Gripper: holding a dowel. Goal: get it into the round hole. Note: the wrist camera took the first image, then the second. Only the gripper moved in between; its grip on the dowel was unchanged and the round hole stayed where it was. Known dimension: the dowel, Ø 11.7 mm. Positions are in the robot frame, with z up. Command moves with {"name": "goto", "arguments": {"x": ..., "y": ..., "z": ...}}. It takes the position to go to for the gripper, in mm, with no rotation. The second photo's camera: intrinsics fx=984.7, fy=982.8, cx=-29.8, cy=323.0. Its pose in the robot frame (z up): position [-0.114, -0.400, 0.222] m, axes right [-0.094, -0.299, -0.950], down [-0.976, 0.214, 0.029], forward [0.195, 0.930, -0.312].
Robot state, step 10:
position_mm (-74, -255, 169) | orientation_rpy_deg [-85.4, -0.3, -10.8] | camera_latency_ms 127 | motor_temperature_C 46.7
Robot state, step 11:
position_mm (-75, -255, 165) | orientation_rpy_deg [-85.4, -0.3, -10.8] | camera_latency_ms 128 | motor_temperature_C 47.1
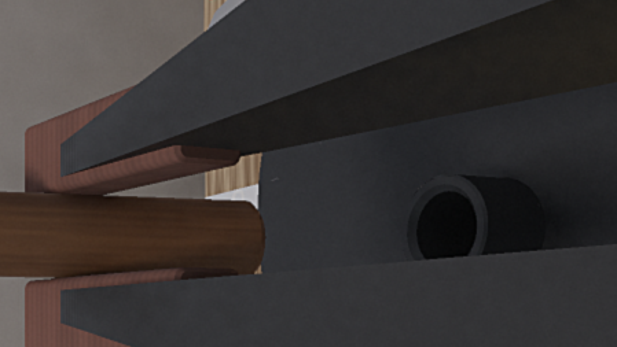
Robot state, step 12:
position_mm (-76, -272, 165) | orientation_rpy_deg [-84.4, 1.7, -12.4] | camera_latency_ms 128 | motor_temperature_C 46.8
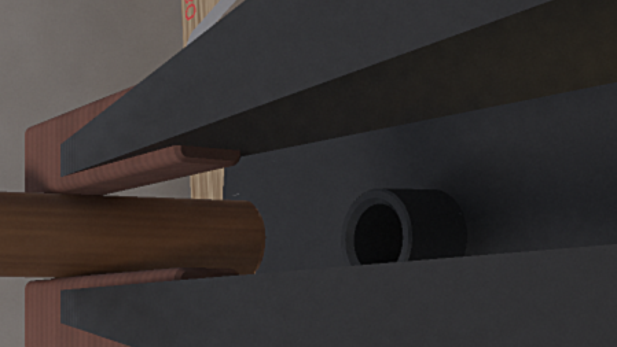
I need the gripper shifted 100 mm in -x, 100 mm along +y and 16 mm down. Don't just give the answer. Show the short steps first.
Now at (-76, -272, 165)
Move by (-100, 100, -16)
x: -76 - 100 = -176
y: -272 + 100 = -172
z: 165 - 16 = 149
So: {"name": "goto", "arguments": {"x": -176, "y": -172, "z": 149}}

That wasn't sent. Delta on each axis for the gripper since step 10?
(-2, -17, -4)

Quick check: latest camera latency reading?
128 ms

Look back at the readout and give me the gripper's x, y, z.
(-76, -272, 165)
